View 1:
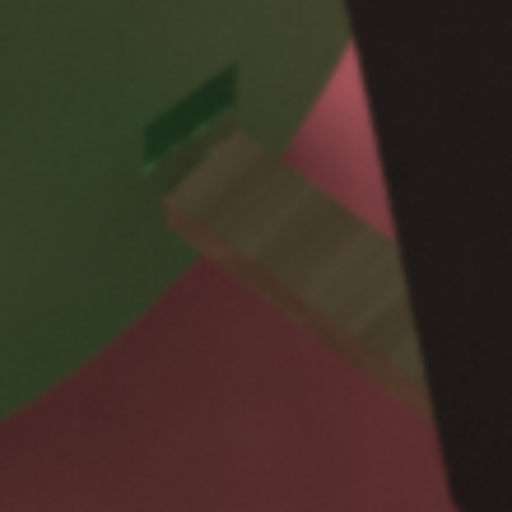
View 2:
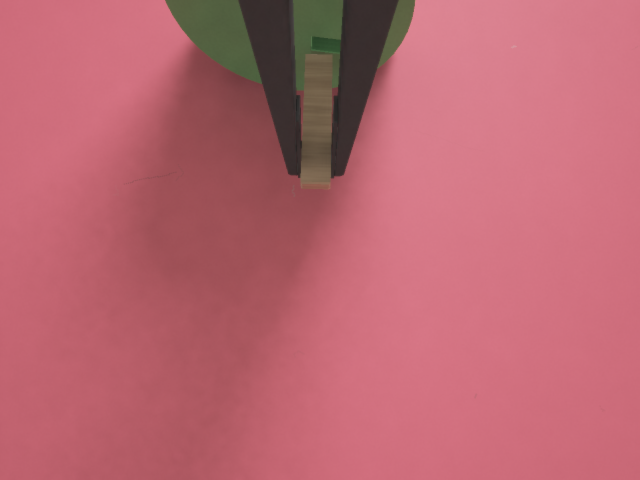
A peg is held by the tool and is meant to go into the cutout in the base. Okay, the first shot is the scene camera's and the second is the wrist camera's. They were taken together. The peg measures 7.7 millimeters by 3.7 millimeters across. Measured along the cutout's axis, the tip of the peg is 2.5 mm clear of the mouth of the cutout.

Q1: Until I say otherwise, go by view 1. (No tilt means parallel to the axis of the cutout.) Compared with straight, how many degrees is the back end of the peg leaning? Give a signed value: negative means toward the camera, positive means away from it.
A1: +5°

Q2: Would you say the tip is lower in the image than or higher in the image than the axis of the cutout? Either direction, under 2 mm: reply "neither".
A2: Lower

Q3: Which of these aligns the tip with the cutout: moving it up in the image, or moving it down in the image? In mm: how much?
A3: Up, 3 mm

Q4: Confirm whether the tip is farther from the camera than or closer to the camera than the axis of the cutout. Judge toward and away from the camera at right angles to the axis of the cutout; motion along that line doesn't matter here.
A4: Farther

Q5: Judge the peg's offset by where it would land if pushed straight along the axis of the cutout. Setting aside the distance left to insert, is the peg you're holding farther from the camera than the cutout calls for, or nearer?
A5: Farther

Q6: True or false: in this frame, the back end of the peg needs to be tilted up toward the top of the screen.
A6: False

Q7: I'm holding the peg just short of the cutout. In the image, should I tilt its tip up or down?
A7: Up
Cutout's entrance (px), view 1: [191, 116]
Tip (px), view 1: [196, 172]
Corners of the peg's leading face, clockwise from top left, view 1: [164, 191], [228, 131], [226, 154], [163, 213]
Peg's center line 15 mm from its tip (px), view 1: [360, 293]
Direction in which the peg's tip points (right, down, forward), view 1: [-0.74, -0.56, 0.37]
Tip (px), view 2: [319, 57]
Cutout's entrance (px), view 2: [327, 45]
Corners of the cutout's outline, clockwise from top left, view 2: [311, 37], [343, 40], [341, 53], [311, 49]
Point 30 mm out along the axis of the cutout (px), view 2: [314, 131]
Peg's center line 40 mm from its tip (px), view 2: [315, 182]
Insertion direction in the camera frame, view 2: [0.12, -0.91, 0.40]
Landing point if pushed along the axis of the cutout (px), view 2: [320, 51]
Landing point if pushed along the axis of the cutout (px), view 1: [171, 152]

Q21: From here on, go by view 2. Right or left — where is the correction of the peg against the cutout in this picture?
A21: Right

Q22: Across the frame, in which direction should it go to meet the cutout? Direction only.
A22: right

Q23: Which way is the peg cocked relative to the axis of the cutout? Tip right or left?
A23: Left

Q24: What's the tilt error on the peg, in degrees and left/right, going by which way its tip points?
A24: 6° left

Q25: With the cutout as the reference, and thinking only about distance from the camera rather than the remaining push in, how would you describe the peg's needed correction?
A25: Closer to the camera
